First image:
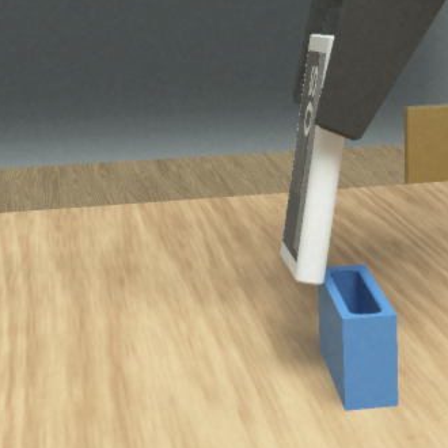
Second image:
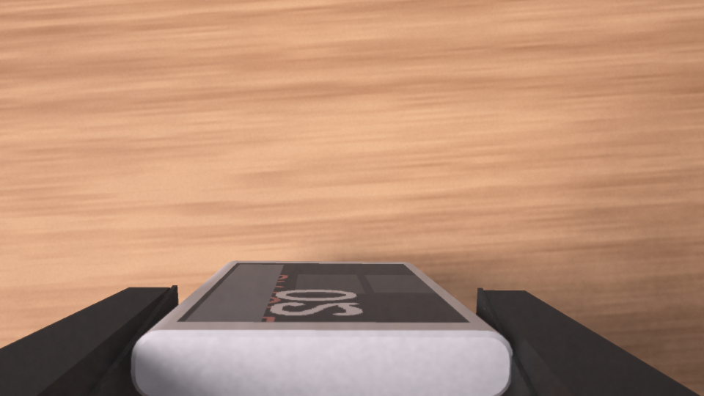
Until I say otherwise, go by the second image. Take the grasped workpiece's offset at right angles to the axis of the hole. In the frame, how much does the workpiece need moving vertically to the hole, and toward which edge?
14.1 mm, toward the bottom edge

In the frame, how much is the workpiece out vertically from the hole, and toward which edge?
14.1 mm, toward the top edge

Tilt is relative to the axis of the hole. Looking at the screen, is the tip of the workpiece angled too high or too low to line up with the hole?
Too high

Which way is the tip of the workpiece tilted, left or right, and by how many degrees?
Left, 4 degrees

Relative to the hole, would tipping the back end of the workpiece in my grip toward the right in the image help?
No

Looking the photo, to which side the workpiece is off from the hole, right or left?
Right
